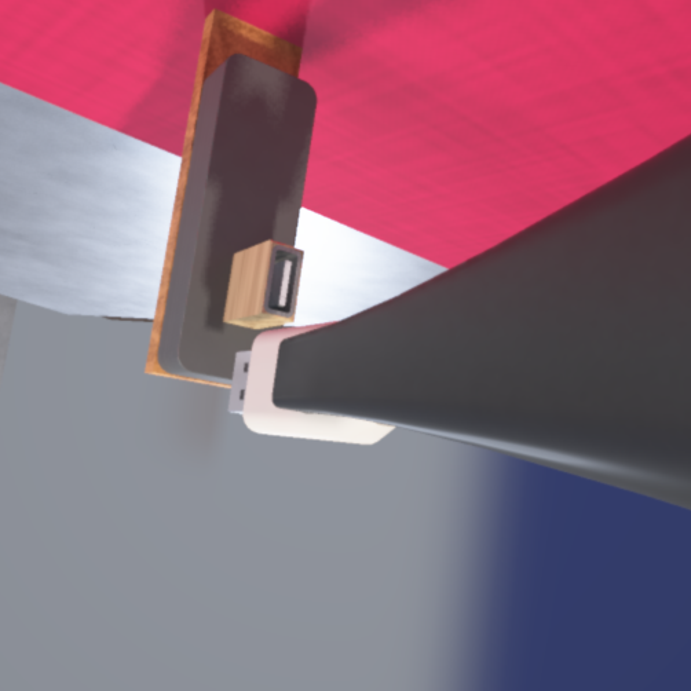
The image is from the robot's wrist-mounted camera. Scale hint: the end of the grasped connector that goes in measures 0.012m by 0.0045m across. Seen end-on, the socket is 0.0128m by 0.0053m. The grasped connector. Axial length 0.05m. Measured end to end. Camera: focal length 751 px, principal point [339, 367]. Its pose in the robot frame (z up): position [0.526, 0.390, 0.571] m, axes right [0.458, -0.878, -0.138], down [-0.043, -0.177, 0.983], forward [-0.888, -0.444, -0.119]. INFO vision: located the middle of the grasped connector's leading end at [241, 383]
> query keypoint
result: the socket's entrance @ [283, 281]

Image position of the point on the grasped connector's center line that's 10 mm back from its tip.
[264, 382]
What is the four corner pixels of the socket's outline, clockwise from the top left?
[276, 248], [298, 255], [289, 313], [267, 308]
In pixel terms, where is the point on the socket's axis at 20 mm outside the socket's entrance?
[332, 267]
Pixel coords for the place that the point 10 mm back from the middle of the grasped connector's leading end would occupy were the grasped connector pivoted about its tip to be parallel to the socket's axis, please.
[263, 382]
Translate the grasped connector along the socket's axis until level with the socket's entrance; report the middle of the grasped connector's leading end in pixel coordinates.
[237, 383]
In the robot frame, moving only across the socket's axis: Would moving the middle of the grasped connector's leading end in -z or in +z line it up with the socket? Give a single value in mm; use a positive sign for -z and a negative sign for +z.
23
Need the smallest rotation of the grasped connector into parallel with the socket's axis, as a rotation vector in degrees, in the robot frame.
[0, 0, 1]
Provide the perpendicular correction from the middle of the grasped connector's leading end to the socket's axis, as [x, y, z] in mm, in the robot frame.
[-0.5, -6.7, -22.9]
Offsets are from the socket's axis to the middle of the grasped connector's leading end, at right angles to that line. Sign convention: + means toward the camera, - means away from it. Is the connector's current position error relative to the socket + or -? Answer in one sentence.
The error is +.
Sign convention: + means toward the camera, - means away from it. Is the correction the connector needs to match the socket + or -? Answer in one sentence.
The correction is -.
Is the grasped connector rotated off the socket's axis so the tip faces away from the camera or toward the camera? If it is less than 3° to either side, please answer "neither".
neither
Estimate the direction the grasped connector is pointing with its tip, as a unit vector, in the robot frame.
[-1.00, 0.09, 0.00]
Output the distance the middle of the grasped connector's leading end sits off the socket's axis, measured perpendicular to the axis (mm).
24 mm
